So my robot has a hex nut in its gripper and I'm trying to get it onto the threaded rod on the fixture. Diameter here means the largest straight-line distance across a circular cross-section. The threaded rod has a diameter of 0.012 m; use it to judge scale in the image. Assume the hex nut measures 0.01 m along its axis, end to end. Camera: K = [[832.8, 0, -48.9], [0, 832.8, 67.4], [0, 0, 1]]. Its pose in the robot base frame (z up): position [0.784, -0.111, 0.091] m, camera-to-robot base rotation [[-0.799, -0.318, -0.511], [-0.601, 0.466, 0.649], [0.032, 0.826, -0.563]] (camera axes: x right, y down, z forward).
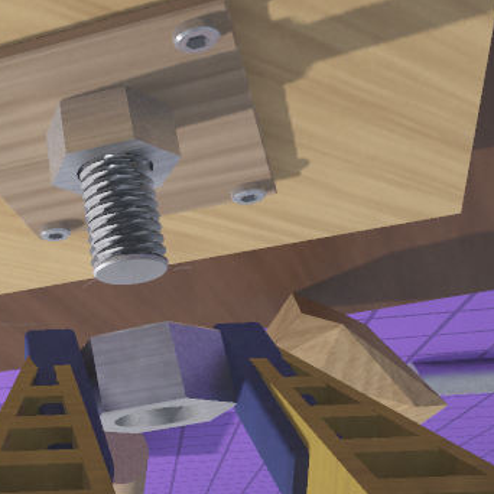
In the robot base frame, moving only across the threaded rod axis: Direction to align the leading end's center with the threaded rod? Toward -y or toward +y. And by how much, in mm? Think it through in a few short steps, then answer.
Move to the right ≈ -0.2 mm, along [-0.64, -0.77, 0.00]
Move away from the viewer ≈ 0.0 mm, along [-0.77, 0.64, 0.00]
y: -0.2 × -0.77 + 0.0 × 0.64 = 0.2 mm
Final answer: +y, 0.2 mm
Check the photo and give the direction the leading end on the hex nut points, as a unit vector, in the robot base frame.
[0.05, 0.03, -1.00]
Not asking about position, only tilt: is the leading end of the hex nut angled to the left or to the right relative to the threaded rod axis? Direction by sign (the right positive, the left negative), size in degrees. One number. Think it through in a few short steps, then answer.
Leading end at (143, 343)
10 mm back along its center line: (159, 415)
If it were straight, that would be at (155, 415)
The difference has a component of 3.8 px to the right
At about 7.23 px/mm, that's 3.8 / 7.23 = 0.5 mm
Its back end leans asin(0.5 / 10) = 3° that way, so its leading end points to the left
Final answer: -3
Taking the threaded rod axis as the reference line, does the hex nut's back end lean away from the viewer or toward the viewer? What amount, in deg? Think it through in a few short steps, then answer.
Leading end at (143, 343)
10 mm back along its center line: (159, 415)
If it were straight, that would be at (155, 415)
The difference has a component of 0.2 px away from the viewer
At about 1.47 px/mm, that's 0.2 / 1.47 = 0.1 mm
Its back end leans asin(0.1 / 10) = 1° that way, so its leading end points toward the viewer
Final answer: Away, 1°
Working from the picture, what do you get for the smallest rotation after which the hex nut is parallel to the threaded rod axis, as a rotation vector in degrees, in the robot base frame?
[-2, 3, 0]
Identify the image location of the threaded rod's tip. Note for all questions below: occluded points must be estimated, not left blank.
(130, 272)
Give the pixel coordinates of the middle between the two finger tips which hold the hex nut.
(142, 348)
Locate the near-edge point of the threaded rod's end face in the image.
(128, 259)
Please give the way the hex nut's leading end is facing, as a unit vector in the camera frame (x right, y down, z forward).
[-0.09, -0.82, 0.56]
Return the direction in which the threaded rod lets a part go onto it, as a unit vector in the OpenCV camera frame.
[-0.03, -0.83, 0.56]
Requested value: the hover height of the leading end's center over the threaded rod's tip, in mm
11.0 mm
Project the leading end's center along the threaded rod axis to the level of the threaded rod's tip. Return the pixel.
(132, 272)
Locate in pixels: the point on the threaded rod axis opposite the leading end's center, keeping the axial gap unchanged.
(142, 343)
